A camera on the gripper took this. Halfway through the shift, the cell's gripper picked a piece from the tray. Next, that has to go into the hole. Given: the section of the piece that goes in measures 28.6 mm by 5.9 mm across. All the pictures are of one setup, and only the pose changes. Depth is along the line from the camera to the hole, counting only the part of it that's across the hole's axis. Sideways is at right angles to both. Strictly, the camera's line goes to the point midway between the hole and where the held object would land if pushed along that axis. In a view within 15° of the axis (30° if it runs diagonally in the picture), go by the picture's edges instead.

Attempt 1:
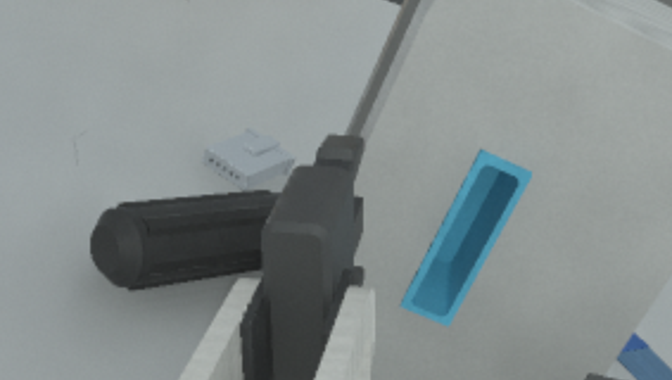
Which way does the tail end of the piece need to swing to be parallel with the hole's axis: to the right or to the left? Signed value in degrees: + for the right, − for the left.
2
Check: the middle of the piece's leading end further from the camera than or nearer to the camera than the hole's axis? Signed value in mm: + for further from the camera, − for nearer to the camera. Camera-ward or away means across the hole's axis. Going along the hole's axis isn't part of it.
-4
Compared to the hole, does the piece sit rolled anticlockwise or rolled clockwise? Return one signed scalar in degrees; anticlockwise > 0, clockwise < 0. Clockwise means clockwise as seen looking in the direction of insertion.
23
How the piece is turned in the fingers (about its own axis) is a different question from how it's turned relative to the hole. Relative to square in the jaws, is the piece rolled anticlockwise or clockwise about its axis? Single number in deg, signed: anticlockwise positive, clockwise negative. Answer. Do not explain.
0
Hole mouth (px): (463, 244)
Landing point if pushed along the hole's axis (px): (347, 203)
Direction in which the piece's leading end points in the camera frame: [0.08, -0.51, 0.86]
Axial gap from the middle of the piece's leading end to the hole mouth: 2 mm

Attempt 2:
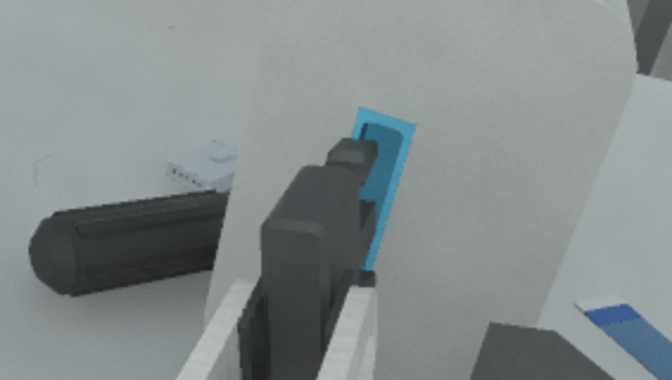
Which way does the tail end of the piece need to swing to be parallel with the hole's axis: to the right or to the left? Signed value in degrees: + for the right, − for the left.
4
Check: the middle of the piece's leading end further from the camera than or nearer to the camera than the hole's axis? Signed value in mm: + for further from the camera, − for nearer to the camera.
0
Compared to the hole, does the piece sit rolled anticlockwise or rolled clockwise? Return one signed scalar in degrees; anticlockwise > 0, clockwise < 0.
15
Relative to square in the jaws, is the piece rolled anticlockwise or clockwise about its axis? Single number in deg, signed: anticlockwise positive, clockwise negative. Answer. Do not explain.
0
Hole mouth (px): (361, 207)
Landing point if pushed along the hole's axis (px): (360, 209)
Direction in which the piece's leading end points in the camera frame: [0.14, -0.49, 0.86]
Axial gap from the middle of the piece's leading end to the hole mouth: 2 mm

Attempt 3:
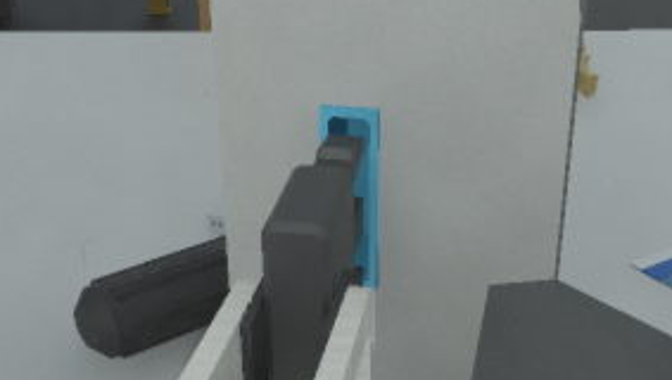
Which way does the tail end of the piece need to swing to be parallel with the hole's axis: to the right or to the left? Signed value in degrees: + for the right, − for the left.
0
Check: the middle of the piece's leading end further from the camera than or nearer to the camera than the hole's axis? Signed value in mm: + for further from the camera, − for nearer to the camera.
0
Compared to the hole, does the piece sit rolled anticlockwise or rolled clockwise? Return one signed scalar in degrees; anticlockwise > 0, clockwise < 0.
0
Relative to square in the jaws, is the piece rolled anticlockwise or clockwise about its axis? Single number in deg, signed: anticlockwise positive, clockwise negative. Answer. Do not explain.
0
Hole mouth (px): (349, 203)
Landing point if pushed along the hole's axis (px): (348, 204)
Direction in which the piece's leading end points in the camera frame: [0.08, -0.51, 0.86]
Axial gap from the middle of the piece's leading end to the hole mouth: 2 mm

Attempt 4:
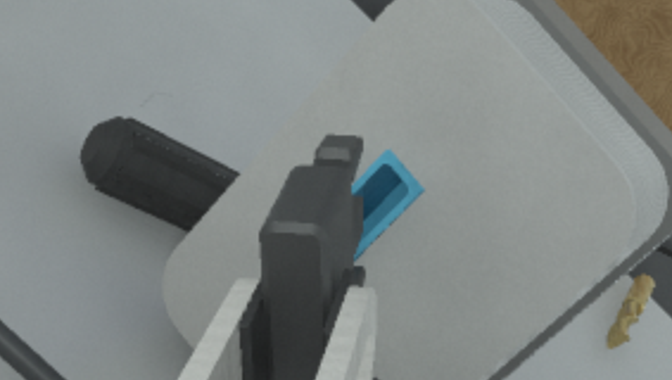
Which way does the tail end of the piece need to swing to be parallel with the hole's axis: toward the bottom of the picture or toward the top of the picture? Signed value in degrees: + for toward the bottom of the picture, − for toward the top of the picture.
-22
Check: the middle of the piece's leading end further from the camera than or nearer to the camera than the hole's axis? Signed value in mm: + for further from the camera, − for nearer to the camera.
-7
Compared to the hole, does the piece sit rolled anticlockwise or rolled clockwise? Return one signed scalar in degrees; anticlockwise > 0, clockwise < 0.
40
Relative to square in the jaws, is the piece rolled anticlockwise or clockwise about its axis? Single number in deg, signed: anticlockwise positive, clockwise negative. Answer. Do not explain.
1
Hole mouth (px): (343, 232)
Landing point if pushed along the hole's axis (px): (373, 203)
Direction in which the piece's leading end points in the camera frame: [0.08, -0.51, 0.86]
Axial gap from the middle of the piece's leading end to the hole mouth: 10 mm

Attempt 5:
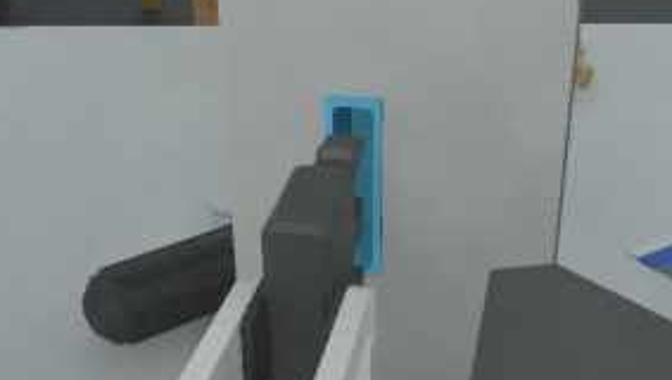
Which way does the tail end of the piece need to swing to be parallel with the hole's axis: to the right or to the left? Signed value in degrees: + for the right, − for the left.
0
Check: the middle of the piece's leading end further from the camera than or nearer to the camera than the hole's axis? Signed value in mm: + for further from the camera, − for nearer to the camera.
0
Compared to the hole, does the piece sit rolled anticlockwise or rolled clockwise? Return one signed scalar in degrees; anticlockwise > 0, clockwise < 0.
0
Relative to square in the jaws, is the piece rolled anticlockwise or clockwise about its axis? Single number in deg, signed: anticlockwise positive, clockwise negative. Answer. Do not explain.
0
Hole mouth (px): (353, 191)
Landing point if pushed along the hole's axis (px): (353, 191)
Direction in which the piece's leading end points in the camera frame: [0.08, -0.51, 0.86]
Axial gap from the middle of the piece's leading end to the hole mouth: 7 mm

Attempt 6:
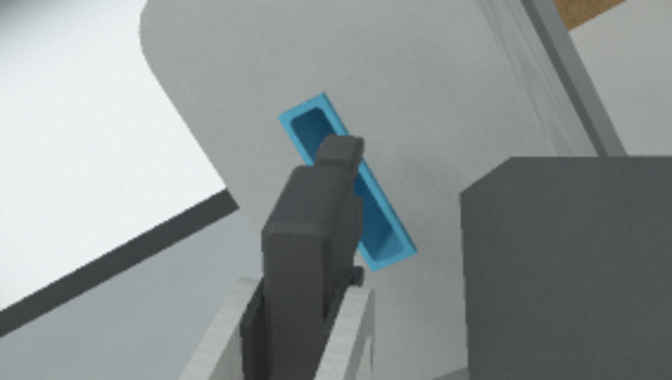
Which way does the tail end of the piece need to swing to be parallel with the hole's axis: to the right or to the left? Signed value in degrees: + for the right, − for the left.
-6
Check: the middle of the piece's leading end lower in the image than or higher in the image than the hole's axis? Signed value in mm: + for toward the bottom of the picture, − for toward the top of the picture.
-2
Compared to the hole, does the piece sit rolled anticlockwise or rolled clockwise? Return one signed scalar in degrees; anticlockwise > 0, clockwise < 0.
-31
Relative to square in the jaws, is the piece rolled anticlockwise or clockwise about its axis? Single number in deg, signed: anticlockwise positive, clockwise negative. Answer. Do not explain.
0
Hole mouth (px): (348, 187)
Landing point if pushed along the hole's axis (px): (365, 180)
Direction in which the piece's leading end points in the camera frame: [0.08, -0.51, 0.86]
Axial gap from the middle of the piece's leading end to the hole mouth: 12 mm

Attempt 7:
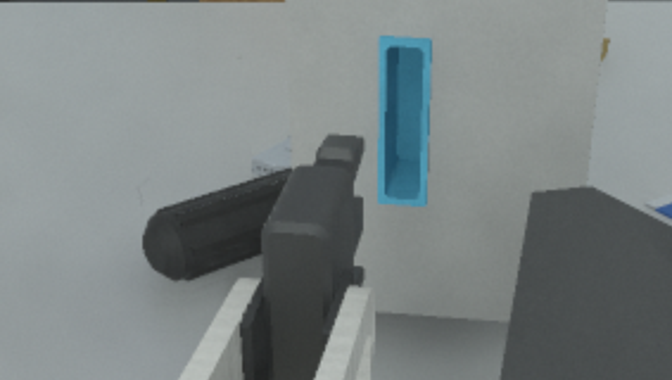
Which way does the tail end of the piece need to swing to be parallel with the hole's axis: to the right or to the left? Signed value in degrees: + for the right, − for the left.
0
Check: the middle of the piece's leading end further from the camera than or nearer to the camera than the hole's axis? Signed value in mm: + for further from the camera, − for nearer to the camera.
5
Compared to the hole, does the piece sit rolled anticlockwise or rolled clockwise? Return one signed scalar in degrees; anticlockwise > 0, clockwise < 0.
0
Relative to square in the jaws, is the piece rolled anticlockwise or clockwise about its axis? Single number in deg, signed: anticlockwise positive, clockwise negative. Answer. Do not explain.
0
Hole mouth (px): (403, 125)
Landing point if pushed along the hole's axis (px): (372, 140)
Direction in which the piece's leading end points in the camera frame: [0.08, -0.51, 0.86]
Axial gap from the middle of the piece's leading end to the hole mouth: 30 mm
